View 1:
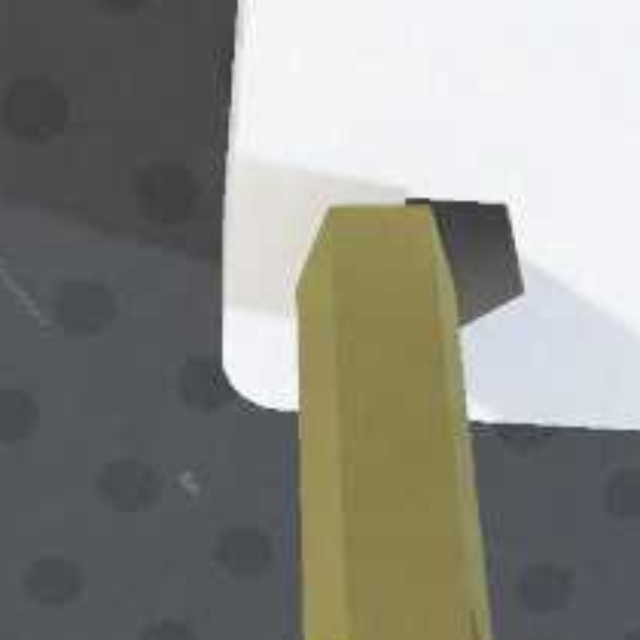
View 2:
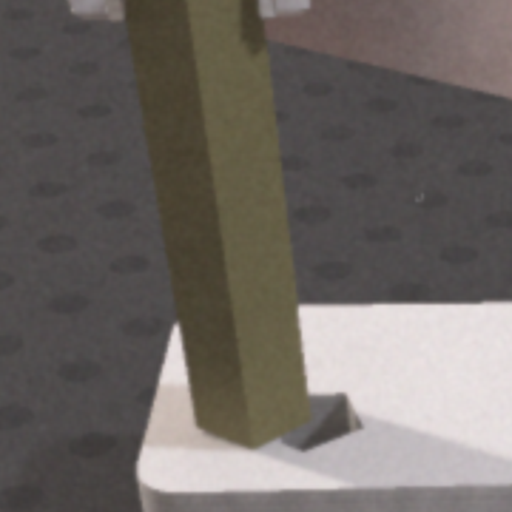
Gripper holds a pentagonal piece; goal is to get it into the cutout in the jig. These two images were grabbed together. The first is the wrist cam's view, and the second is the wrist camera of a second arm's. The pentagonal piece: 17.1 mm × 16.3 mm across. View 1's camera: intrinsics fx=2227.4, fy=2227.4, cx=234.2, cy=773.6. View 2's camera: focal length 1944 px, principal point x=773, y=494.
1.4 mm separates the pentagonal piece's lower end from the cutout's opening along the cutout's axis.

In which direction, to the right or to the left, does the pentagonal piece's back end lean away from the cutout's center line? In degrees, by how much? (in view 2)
left, 0.9°

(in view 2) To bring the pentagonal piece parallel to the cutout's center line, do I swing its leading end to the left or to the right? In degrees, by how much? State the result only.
left, 0.9°

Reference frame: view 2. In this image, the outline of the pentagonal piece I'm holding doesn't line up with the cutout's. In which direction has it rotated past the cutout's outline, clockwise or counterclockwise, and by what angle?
Counterclockwise, 3.8°.

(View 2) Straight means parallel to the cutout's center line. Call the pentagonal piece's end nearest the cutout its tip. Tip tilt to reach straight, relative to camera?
7.8° toward the camera.

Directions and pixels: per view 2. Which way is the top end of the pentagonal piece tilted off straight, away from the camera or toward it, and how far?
Toward the camera, 7.8 degrees
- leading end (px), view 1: x=376, y=264
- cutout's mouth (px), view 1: x=448, y=264
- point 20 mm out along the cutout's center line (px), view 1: x=463, y=354
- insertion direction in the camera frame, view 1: [0.00, -0.63, 0.78]
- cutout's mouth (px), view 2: x=307, y=419
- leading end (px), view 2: x=254, y=412
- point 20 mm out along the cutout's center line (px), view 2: x=296, y=305
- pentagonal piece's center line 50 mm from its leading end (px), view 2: x=213, y=132
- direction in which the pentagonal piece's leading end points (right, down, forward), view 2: [-0.07, 0.73, 0.68]
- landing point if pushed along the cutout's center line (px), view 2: x=255, y=419
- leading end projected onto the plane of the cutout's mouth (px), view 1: x=375, y=258

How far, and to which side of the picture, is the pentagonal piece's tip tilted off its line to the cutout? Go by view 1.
1.7° to the right

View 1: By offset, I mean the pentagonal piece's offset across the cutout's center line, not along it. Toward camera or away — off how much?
2.1 mm toward the camera.

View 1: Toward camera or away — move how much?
2.1 mm away from the camera.
